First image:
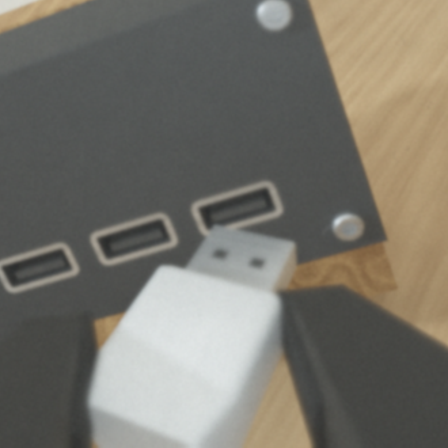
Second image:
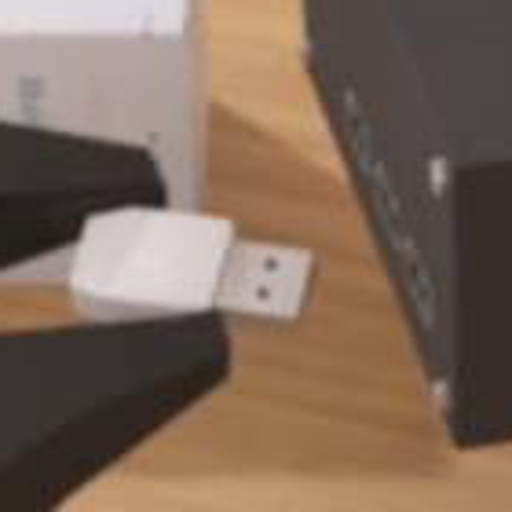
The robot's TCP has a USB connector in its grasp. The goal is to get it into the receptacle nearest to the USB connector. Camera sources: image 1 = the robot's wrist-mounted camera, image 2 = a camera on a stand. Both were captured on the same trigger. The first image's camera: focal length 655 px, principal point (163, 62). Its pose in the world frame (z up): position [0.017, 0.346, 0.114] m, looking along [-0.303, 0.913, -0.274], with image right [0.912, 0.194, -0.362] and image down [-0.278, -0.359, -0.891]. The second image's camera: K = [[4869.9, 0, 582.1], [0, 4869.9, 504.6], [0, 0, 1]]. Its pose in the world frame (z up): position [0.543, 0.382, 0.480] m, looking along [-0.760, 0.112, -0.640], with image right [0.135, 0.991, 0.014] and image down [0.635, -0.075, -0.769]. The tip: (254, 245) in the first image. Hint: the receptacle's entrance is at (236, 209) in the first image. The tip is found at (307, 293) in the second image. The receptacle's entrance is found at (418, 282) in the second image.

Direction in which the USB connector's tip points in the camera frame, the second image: [0.99, 0.13, -0.10]
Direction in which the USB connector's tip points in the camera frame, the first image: [0.46, -0.40, 0.79]
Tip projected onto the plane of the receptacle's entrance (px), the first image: (249, 185)

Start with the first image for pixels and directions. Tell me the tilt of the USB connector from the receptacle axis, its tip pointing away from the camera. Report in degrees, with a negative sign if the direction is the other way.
-5

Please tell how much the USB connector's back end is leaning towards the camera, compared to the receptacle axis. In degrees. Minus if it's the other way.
-5
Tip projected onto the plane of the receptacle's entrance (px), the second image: (423, 276)

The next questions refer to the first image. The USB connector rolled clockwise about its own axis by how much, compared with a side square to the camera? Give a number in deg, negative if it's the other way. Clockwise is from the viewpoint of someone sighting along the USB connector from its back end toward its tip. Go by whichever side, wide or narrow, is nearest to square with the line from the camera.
-26
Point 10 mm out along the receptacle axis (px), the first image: (238, 243)
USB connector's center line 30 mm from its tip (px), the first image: (153, 423)
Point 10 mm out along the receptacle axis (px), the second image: (350, 292)

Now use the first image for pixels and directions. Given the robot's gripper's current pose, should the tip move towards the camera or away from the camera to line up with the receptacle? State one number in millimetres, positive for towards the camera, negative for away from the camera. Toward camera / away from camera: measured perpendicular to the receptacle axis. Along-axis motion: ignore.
-4

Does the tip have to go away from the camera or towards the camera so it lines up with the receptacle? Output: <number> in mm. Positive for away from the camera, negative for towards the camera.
+4
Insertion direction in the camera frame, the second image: [0.97, -0.16, 0.21]
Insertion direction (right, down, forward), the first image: [0.08, -0.32, 0.94]
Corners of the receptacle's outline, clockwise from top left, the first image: (196, 207), (267, 185), (277, 211), (206, 231)

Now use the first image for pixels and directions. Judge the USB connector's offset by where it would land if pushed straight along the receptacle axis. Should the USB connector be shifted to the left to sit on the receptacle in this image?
Yes

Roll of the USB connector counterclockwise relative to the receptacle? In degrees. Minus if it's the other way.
-16

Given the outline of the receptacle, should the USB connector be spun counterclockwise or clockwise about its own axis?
Counterclockwise

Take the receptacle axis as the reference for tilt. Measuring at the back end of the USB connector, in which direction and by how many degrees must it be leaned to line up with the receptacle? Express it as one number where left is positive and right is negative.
-24°

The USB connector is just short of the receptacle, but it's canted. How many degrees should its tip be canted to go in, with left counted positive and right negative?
+24°
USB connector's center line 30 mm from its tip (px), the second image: (100, 266)
